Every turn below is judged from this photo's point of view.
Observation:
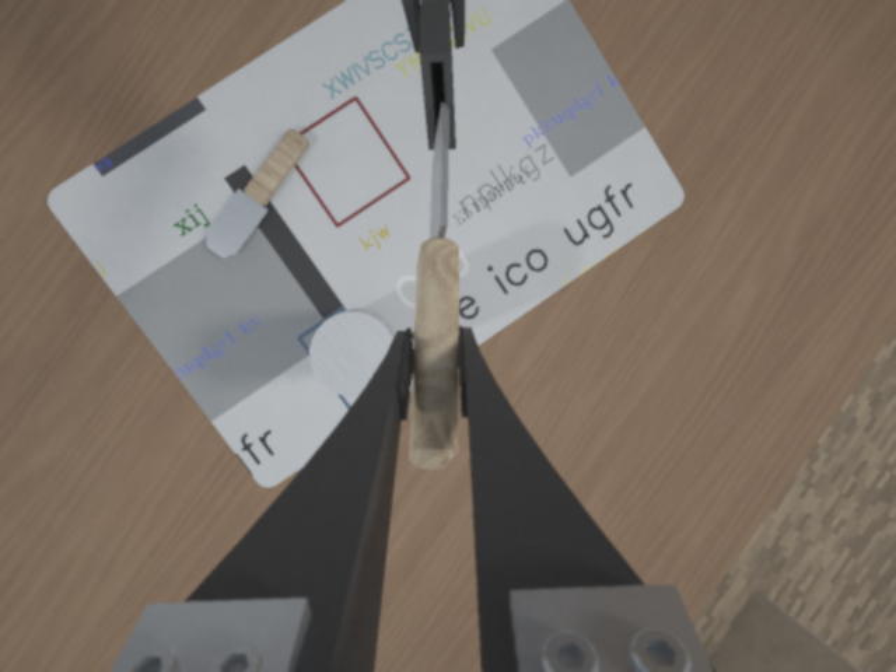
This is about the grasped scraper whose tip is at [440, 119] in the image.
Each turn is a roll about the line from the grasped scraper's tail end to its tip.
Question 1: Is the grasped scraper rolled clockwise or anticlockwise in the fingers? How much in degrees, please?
Clockwise, 11°
